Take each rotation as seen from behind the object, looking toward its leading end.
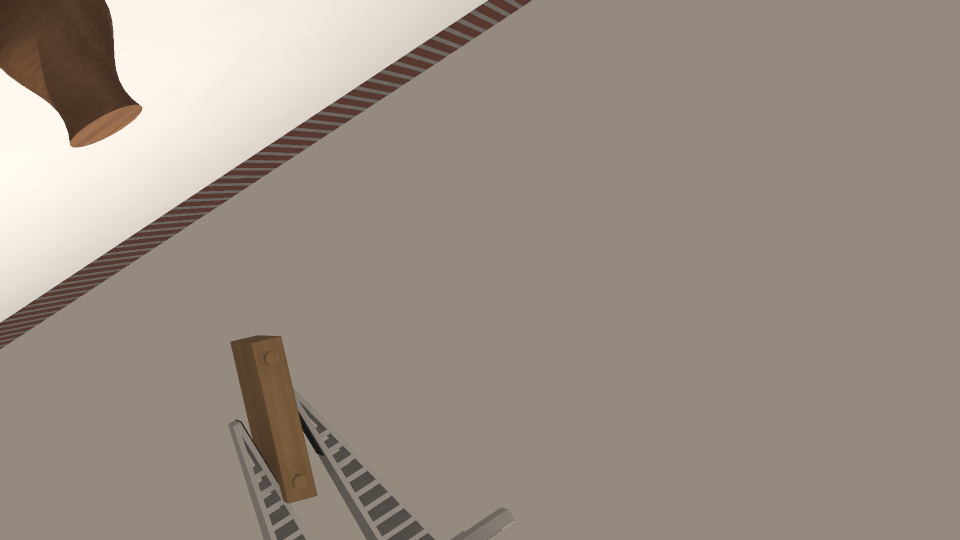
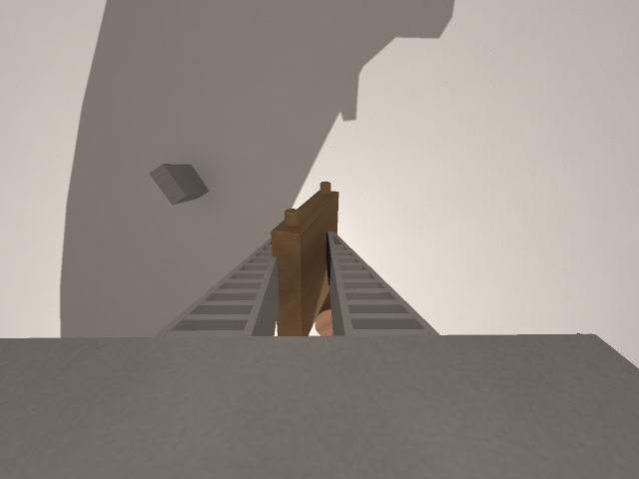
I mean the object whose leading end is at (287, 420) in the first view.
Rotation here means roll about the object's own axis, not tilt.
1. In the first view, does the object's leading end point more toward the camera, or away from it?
Toward
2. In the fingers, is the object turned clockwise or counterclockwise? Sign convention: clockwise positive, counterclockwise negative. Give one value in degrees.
-18
